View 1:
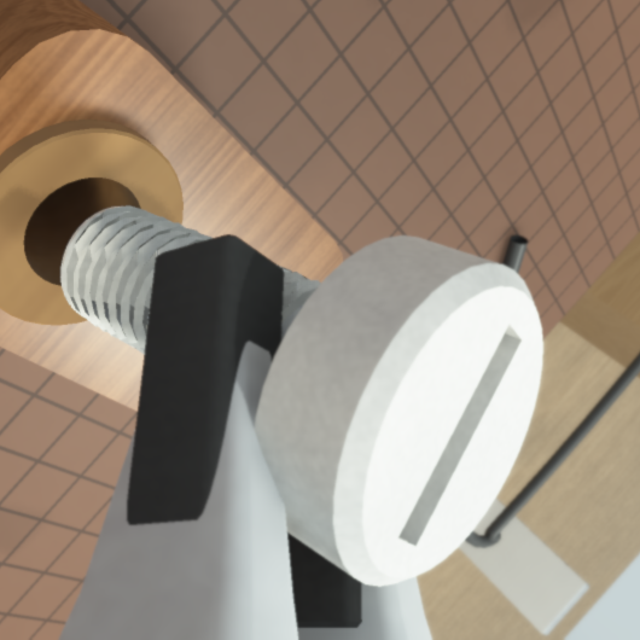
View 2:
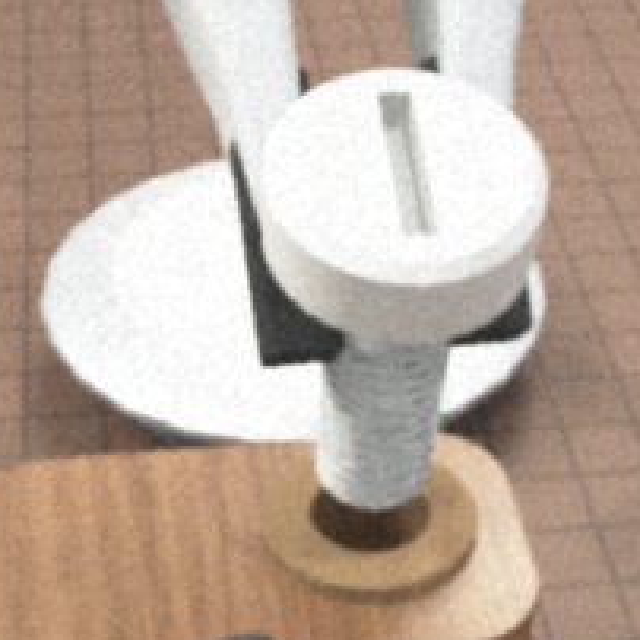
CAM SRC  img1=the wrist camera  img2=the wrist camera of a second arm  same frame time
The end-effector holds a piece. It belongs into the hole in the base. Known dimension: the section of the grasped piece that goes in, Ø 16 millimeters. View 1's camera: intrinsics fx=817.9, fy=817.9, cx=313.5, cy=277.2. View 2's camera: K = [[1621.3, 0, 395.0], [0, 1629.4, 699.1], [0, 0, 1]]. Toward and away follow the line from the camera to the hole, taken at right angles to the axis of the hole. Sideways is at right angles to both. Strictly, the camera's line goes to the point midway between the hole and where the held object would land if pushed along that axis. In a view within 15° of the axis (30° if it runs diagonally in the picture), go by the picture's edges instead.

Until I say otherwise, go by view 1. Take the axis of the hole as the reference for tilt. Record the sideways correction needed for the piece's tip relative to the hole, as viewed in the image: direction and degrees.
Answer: Right, 15°
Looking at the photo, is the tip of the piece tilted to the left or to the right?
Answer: To the left.
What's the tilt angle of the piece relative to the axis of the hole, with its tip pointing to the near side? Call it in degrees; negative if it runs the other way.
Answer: -4
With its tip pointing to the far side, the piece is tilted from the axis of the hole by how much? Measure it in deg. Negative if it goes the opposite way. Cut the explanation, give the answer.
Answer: +4
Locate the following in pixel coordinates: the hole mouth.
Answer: [85, 233]
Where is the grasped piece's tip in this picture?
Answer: [112, 263]
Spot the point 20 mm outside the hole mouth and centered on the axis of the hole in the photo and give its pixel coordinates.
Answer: [152, 313]
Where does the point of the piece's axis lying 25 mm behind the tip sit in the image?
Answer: [244, 327]
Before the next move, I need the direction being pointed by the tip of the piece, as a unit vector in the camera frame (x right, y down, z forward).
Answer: [-0.73, -0.29, 0.62]
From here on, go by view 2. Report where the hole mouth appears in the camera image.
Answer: [369, 511]
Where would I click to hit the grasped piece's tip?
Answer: [373, 462]
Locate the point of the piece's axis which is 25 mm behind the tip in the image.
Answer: [387, 340]
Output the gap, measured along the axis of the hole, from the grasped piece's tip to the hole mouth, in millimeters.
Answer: 8.7
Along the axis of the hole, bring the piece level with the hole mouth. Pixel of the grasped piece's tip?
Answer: [372, 512]
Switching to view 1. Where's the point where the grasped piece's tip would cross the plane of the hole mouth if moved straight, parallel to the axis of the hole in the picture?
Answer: [85, 231]
